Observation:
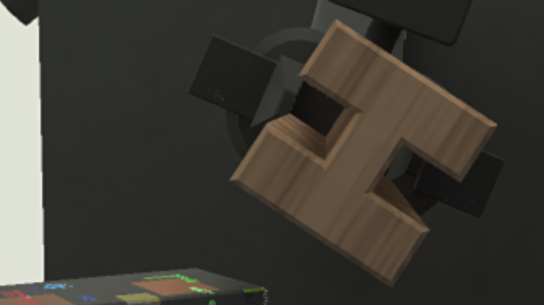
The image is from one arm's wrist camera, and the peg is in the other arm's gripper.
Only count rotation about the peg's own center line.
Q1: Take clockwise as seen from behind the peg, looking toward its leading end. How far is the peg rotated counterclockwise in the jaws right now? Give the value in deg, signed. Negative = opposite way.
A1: +10
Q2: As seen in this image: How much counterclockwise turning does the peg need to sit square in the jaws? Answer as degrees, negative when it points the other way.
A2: +10
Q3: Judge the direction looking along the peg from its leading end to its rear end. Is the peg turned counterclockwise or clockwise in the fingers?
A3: Clockwise
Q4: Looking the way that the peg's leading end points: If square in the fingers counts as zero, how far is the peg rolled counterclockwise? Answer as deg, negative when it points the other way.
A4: +10
